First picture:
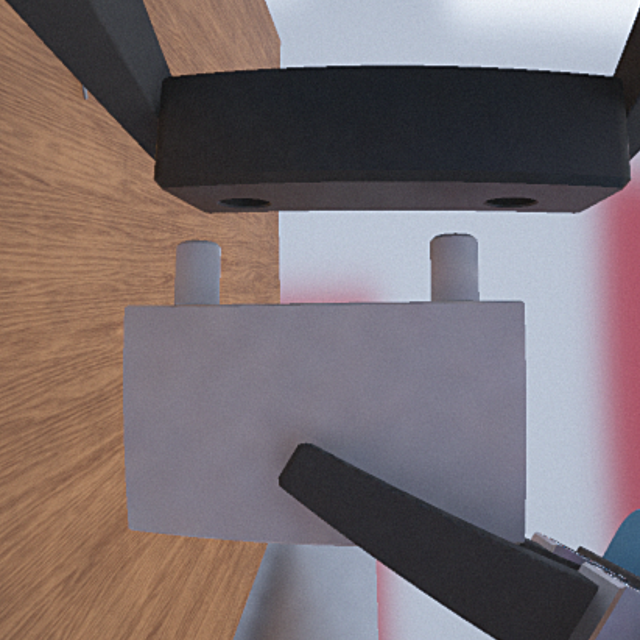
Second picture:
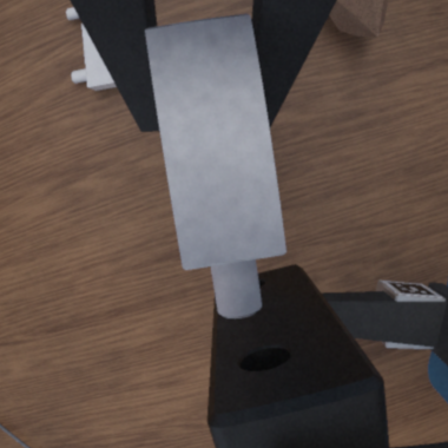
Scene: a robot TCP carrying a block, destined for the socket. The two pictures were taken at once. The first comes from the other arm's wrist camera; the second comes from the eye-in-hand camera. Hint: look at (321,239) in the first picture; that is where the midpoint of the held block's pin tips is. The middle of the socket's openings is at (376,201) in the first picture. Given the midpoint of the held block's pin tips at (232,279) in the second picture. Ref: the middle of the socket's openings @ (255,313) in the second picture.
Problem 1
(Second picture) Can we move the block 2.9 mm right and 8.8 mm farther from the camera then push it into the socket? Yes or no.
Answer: No. That move goes the wrong way. Tilt the block's tail end 5 deg left, pivoting on its leading end. Twist it 2 deg clockwise, as seen from its tail end. Move the block 2.9 mm right and 8.8 mm closer to the camera. Then push it straight in.
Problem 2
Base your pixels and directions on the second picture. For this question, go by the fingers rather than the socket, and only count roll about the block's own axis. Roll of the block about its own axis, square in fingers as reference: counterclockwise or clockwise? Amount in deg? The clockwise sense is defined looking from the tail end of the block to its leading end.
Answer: 0 deg
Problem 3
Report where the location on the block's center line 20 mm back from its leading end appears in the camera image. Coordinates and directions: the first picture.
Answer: (321,368)
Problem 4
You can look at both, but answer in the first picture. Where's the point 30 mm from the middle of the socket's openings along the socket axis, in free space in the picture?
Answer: (376,400)
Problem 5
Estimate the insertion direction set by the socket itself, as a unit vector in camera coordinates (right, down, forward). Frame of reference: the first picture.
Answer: [0.00, -1.00, 0.02]
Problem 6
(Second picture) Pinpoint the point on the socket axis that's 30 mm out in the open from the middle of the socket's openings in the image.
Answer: (219,163)
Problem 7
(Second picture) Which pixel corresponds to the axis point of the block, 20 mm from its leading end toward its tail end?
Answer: (218,186)
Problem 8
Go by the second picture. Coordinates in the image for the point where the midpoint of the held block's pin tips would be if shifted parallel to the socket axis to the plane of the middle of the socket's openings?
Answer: (238,303)
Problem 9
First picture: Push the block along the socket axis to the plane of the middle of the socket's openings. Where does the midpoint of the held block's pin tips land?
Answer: (322,205)
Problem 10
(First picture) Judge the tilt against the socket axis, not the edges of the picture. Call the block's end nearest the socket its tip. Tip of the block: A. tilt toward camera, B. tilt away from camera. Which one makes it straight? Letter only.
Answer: A
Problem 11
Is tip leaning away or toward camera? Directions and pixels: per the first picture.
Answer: away
